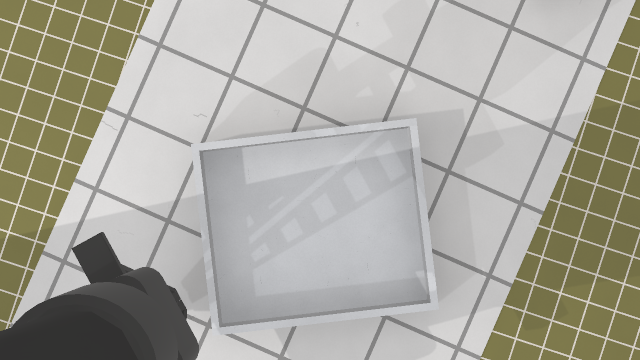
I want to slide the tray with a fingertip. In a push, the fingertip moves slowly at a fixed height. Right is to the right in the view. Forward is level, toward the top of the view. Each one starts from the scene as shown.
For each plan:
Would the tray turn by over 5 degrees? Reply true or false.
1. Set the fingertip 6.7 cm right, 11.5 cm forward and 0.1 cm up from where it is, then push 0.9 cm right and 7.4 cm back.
false
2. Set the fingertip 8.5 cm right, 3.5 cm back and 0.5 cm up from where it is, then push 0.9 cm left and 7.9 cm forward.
false
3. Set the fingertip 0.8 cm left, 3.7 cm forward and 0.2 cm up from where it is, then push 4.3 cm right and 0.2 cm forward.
false
